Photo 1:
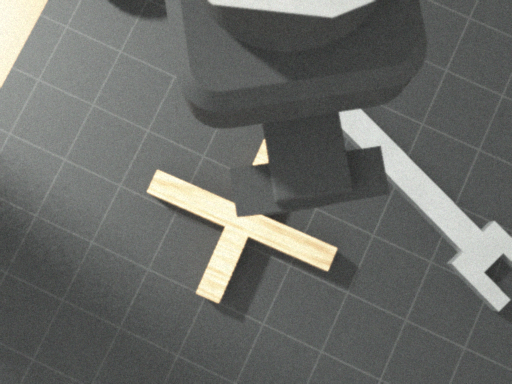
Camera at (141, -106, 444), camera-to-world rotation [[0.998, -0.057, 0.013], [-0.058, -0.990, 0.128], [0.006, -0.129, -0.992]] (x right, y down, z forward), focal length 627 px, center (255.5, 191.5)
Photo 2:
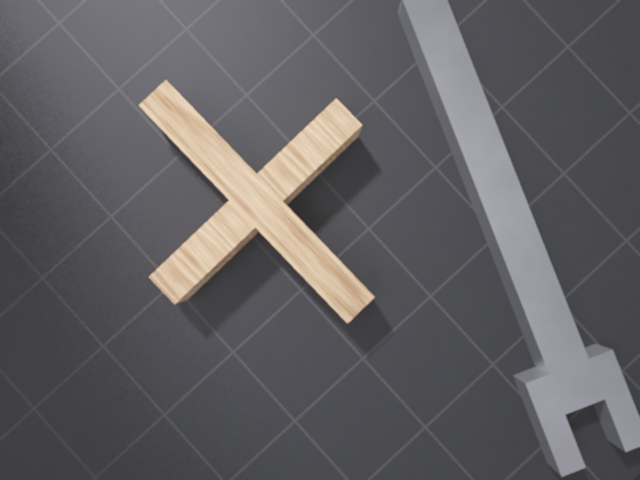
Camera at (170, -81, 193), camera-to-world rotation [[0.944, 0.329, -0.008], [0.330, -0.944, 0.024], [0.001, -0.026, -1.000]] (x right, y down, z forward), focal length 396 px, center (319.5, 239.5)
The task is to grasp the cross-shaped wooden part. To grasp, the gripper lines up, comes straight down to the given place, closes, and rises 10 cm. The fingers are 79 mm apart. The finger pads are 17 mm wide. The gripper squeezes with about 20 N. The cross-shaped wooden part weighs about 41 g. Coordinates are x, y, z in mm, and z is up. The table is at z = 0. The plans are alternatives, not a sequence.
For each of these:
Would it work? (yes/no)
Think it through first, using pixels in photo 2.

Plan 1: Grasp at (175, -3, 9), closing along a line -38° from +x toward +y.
Open fingertips: (339, 24) and (430, 165)
Their height above the table: 9 mm
Way in: clear.
Between the pads: nothing. They close 10 mm to the side of it.
Answer: no

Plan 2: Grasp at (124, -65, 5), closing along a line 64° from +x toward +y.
Open fingertips: (180, 242) and (299, 127)
Their height above the table: 5 mm
Way in: a finger hits the cross-shaped wooden part at (311, 131).
Answer: no

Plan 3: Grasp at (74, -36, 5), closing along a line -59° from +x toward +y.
Open fingertips: (147, 15) and (178, 175)
Their height above the table: 5 mm
Way in: clear.
The fingers overlap it by 12 mm from their tips.
They only catch its edge, so the first finger pushes it aside.
Answer: no

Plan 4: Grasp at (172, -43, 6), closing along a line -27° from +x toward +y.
Open fingertips: (293, 115) and (409, 235)
Their height above the table: 6 mm
Way in: clear.
The fingers overlap it by 11 mm from their tips.
Width at the pads: 20 mm
Once gripped, the pads press on it head-on.
Weight: about 41 g
Center of mass: (259, 203), 41 mm horizontally from the middle of where it's gripped
The pads can hold that.
Answer: yes

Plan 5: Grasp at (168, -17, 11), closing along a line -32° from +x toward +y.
Open fingertips: (308, 53) and (417, 184)
Their height above the table: 11 mm
Way in: clear.
The fingers overlap it by 6 mm from their tips.
Width at the pads: 16 mm
Once gripped, the pads press on it head-on.
Weight: about 41 g
Center of mass: (259, 203), 56 mm horizontally from the middle of where it's gripped
The pads can hold that.
Answer: yes
